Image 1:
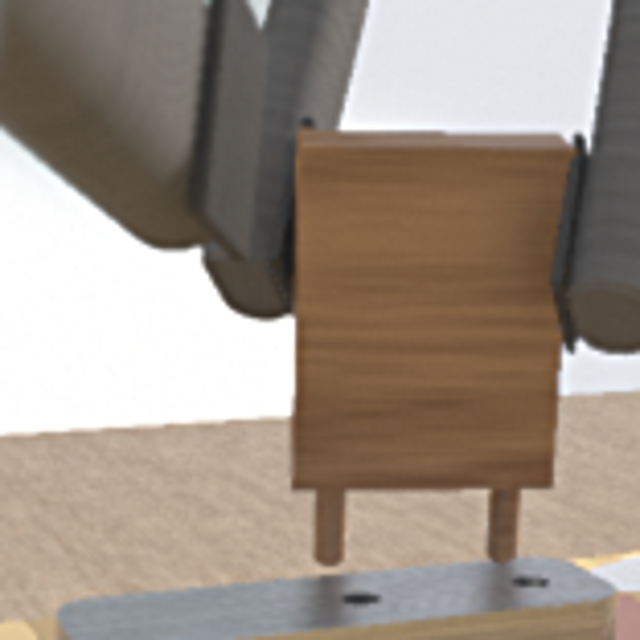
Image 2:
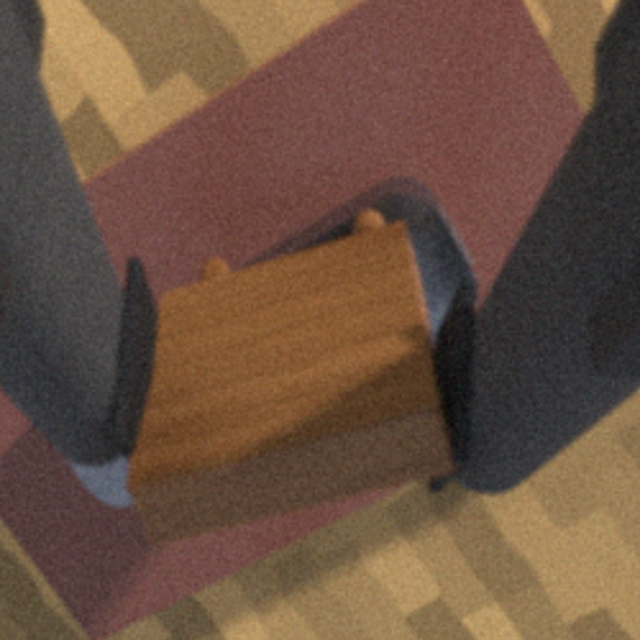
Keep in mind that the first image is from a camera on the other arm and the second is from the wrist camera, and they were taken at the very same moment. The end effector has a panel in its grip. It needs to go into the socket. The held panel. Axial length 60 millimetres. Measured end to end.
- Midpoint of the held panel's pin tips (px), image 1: (415, 559)
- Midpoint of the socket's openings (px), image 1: (447, 590)
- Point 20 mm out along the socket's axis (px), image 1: (449, 440)
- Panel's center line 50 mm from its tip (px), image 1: (432, 215)
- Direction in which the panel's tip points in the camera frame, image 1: [-0.04, 0.96, 0.27]
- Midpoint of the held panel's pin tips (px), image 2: (290, 246)
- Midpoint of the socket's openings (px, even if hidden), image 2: (331, 320)
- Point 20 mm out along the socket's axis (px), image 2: (325, 361)
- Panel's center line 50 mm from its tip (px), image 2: (289, 428)
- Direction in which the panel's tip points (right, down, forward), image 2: [0.06, -0.55, 0.83]
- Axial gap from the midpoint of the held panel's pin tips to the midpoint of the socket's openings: 0.7 mm
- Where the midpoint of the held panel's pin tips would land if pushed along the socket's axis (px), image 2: (290, 245)
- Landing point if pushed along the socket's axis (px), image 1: (415, 564)

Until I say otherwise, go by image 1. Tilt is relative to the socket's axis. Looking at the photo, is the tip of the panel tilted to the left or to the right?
To the left.

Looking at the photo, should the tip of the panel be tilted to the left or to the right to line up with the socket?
To the right.

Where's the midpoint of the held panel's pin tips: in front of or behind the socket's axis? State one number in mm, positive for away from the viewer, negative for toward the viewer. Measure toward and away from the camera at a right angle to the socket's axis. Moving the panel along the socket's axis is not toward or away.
12.6

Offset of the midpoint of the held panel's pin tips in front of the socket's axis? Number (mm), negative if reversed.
-12.6

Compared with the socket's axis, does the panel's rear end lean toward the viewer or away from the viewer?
Toward

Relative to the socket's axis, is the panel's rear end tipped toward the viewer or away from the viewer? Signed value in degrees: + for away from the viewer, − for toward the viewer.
-12.1

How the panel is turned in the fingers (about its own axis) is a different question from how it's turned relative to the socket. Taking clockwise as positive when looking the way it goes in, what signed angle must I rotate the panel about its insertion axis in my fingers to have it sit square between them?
21.1°

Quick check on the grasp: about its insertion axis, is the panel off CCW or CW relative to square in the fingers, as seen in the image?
CCW

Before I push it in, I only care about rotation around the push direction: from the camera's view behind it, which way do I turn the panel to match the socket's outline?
Counterclockwise

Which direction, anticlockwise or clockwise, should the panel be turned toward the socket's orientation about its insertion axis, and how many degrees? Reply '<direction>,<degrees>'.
anticlockwise,14.1

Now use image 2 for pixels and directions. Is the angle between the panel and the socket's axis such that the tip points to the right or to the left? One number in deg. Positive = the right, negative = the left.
-6.3

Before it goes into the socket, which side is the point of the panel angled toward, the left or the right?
It's angled toward the left.
